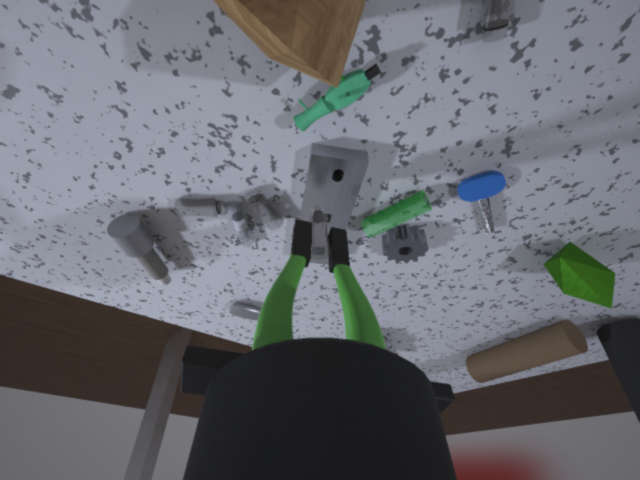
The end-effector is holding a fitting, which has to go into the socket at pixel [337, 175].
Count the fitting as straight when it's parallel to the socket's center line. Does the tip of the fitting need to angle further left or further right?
Further right

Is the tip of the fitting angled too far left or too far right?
Too far left

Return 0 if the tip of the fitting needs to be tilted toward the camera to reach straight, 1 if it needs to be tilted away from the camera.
0

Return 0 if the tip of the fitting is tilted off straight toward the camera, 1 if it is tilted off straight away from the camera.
1

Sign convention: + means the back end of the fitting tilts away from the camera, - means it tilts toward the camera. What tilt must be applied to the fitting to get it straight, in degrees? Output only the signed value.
+4.4

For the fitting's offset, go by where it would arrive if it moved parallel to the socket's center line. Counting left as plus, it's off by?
10.7 mm

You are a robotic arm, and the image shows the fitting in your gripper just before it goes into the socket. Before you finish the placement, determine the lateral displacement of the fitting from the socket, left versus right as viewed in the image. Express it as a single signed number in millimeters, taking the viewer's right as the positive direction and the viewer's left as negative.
-10.7 mm

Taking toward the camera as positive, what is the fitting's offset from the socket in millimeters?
-15.4 mm

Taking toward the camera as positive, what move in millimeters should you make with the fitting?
15.4 mm

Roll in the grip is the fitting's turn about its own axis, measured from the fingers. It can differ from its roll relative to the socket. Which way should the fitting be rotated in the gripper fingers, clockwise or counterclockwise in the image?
Clockwise

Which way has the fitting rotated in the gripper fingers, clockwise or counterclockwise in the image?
Counterclockwise
